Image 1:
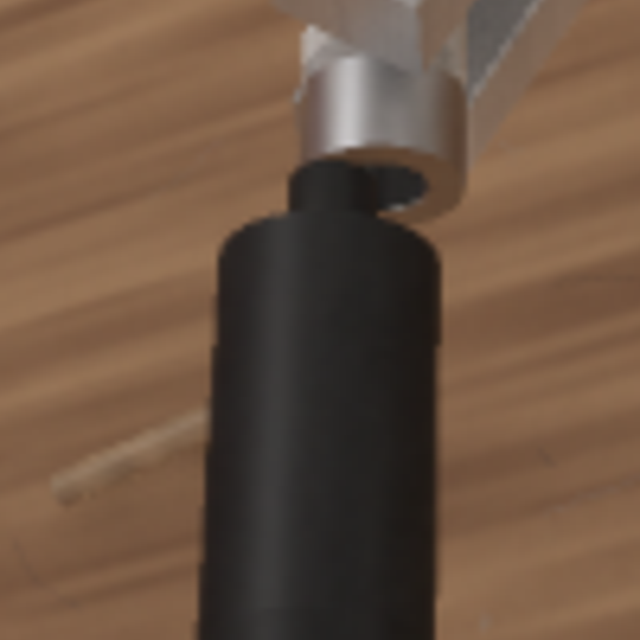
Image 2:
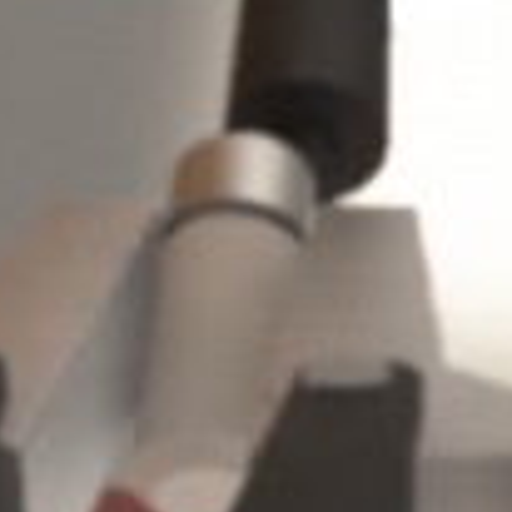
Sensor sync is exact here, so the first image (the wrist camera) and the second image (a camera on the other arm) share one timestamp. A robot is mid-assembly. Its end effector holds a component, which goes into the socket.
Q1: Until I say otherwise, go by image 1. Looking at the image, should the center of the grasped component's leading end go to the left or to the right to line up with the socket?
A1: right
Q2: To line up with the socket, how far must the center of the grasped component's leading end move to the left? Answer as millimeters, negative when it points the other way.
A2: -3.3
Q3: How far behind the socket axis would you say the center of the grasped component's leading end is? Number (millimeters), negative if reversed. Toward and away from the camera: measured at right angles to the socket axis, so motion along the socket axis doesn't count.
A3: -4.3
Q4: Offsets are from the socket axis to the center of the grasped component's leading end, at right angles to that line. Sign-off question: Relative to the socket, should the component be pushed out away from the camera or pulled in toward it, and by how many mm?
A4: Out away from the camera, 4.3 mm
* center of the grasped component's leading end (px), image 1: (333, 180)
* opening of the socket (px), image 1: (381, 187)
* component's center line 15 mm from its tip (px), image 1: (324, 387)
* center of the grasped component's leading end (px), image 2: (302, 194)
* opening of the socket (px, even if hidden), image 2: (243, 186)
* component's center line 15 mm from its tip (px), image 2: (311, 76)
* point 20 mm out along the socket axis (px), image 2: (260, 30)
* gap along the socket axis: 2.0 mm
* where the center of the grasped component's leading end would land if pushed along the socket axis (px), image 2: (301, 211)
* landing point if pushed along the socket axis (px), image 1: (334, 154)
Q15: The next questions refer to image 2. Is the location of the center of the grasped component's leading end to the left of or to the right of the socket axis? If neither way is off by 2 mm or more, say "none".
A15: right
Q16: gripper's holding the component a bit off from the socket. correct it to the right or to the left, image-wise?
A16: to the left
